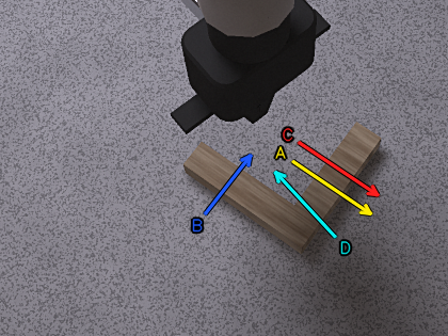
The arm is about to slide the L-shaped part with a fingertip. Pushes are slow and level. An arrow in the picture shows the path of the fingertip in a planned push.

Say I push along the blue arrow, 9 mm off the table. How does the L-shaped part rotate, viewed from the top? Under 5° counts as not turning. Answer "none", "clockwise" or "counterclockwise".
clockwise
